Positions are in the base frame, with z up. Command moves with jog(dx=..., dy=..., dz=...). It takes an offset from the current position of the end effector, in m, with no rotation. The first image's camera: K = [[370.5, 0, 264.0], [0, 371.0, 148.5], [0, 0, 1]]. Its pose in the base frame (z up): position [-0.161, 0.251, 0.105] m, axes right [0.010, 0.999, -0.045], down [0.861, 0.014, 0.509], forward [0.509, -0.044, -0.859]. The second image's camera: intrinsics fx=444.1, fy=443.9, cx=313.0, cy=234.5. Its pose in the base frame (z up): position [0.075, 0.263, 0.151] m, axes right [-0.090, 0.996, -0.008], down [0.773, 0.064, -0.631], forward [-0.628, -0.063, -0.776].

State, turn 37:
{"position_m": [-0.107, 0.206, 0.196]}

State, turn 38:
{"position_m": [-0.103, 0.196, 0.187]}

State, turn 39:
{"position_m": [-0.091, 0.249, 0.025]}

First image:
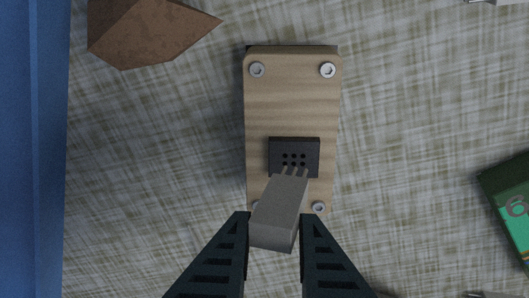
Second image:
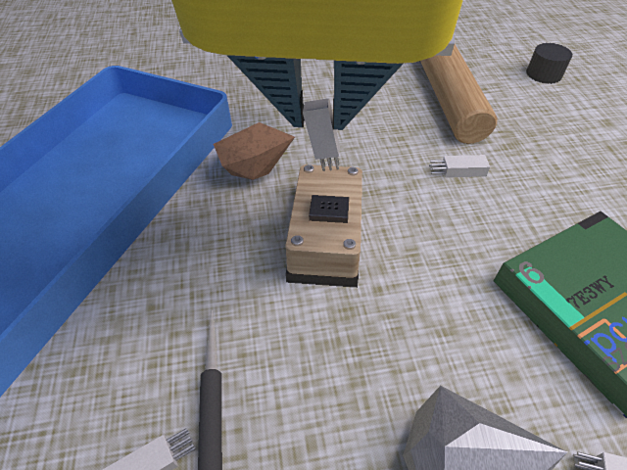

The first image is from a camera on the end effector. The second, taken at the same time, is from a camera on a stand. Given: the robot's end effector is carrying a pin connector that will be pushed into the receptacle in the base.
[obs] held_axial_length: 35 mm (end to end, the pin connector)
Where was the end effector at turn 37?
[-0.107, 0.206, 0.196]

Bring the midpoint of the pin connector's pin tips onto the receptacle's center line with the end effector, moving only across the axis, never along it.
jog(dx=0.005, dy=0.000, dz=0.001)

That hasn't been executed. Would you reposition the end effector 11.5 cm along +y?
jog(dx=0.000, dy=0.115, dz=0.000)
